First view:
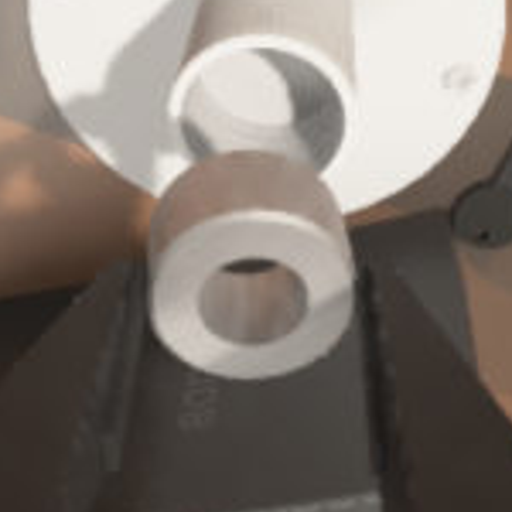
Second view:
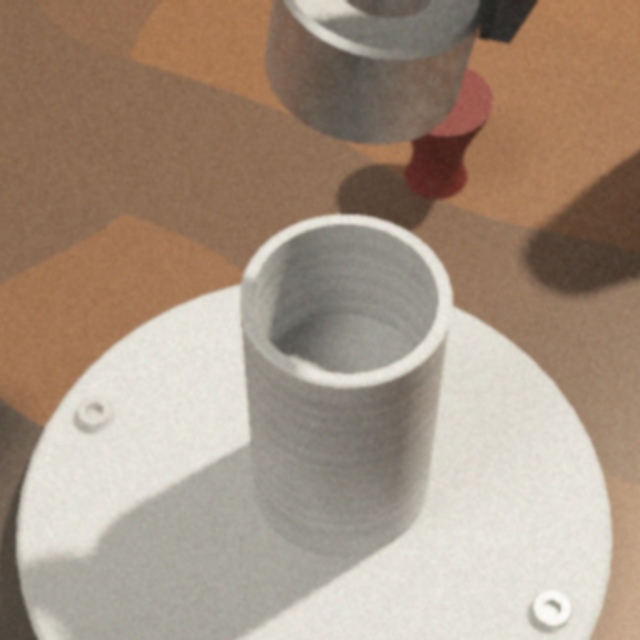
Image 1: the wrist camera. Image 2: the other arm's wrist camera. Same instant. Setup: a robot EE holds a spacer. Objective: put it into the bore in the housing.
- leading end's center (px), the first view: (246, 233)
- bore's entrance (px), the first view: (262, 122)
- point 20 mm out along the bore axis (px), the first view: (254, 188)
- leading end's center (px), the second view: (362, 70)
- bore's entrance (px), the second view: (345, 296)
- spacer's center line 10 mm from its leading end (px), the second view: (375, 10)
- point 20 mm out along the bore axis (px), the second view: (348, 208)
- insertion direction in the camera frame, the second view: [-0.02, 0.51, 0.86]
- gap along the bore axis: 39.9 mm
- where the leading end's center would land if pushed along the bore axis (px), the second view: (355, 264)
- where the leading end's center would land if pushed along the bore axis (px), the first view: (264, 90)
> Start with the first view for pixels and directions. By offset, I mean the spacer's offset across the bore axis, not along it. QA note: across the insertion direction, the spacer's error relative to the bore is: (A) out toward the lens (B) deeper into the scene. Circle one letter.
A
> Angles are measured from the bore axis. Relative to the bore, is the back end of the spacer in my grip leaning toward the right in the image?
Yes
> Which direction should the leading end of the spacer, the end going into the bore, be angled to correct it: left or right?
right
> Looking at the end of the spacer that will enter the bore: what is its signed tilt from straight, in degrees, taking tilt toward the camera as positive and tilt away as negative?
-3°
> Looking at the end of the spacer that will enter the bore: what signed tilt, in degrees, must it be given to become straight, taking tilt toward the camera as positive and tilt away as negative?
3°
